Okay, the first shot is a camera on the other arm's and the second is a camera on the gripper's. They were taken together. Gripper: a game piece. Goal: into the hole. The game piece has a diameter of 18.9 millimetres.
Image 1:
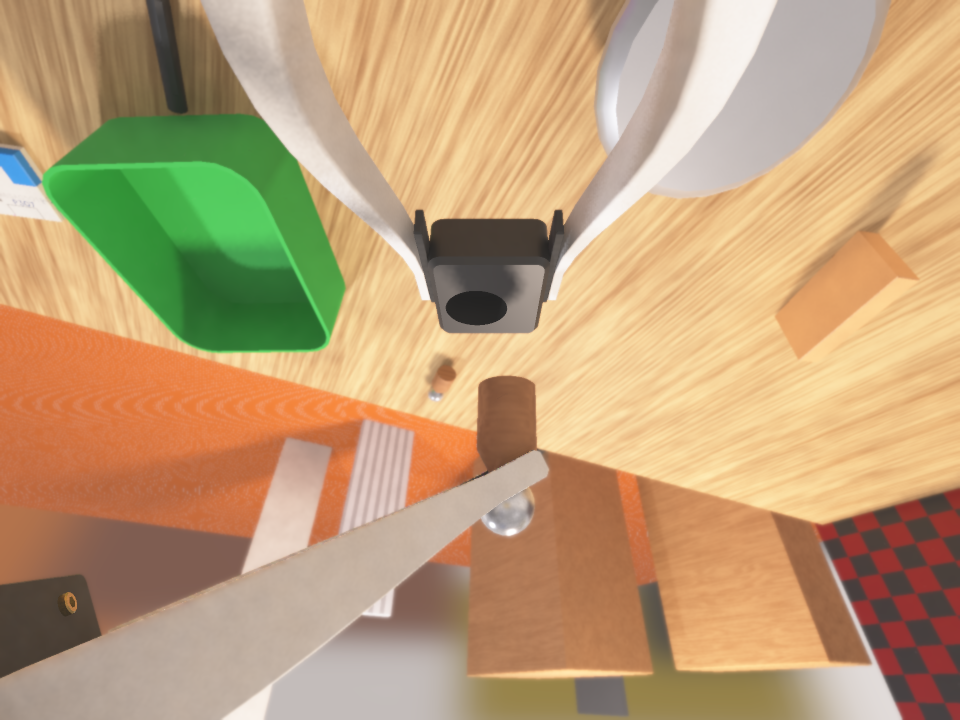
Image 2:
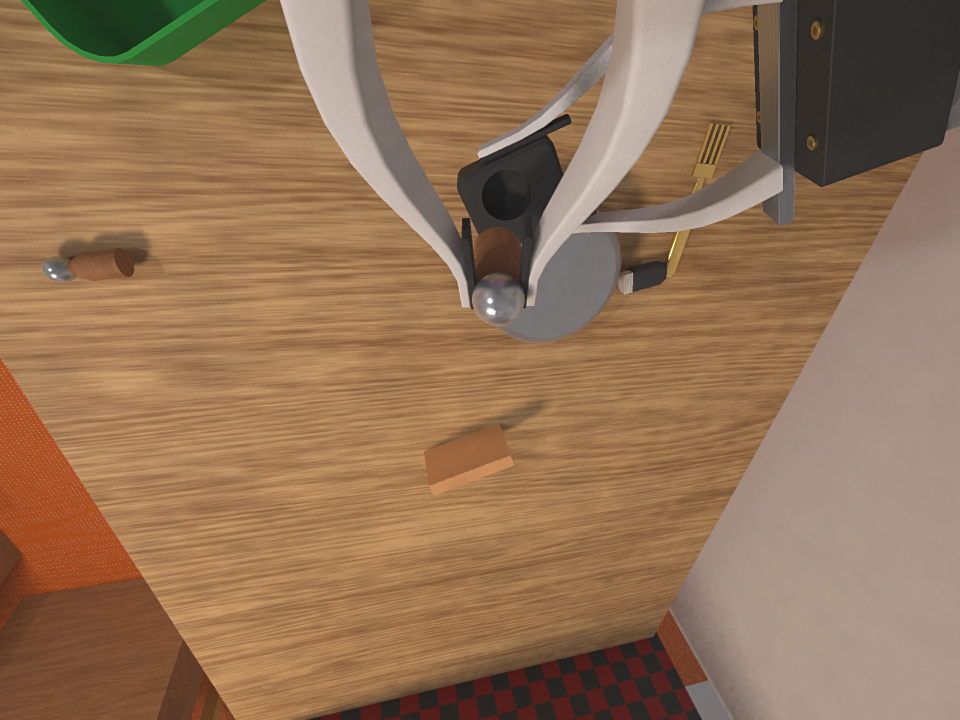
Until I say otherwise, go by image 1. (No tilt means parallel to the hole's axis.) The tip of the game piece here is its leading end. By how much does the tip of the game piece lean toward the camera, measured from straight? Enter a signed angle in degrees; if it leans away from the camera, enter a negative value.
3°

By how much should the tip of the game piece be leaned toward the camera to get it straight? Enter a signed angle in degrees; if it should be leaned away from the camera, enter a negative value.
-3°

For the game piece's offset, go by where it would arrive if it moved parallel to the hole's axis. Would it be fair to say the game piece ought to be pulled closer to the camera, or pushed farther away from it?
pulled

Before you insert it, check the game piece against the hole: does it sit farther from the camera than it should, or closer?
Farther

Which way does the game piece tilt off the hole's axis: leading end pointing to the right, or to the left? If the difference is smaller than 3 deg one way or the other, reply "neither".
neither
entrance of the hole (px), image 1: (476, 309)
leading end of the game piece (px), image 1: (506, 385)
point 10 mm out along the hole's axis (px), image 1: (476, 335)
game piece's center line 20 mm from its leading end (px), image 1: (506, 445)
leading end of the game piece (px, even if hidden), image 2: (497, 250)
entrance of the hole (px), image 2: (506, 196)
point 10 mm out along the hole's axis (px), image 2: (508, 204)
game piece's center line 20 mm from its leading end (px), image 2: (497, 274)
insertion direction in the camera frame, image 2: [-0.05, -0.63, 0.78]
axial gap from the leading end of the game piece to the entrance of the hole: 23 mm
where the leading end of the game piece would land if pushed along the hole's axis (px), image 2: (493, 227)
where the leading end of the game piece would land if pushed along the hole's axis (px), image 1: (505, 325)

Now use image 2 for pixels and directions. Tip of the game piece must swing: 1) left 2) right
1

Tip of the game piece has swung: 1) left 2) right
2
